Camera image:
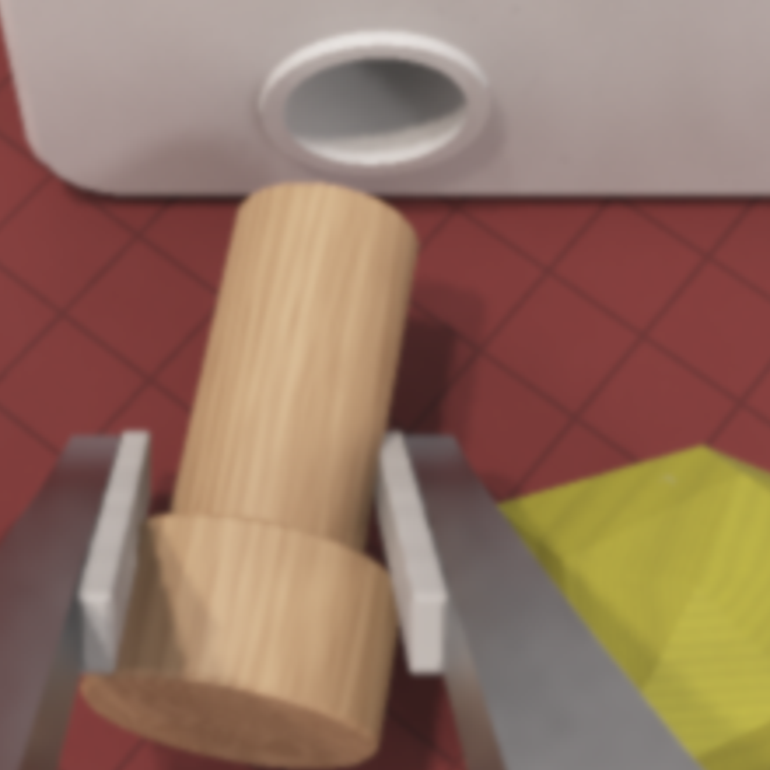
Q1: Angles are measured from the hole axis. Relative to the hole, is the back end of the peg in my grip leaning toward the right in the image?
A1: No
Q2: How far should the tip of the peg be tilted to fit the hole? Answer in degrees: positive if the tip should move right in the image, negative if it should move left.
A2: -11°
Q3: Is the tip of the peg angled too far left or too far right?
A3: Too far right
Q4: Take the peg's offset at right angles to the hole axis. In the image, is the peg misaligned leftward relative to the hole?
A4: Yes
